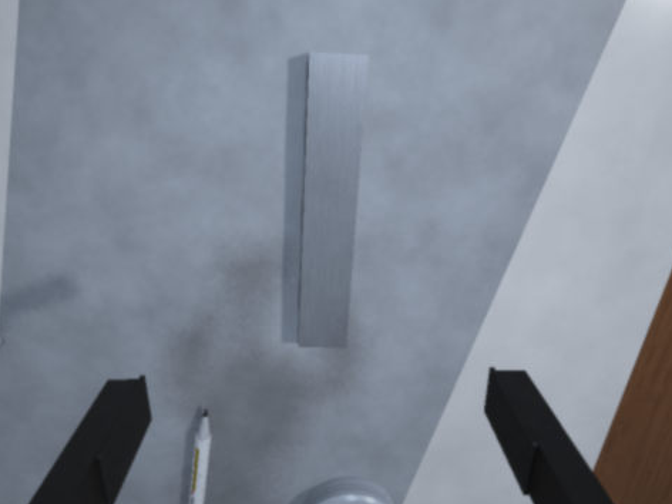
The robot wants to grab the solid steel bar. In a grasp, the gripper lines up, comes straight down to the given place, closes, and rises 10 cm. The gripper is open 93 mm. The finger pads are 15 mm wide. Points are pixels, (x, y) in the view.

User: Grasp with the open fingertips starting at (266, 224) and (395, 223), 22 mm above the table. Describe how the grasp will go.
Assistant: The fingers miss it, and close on air.
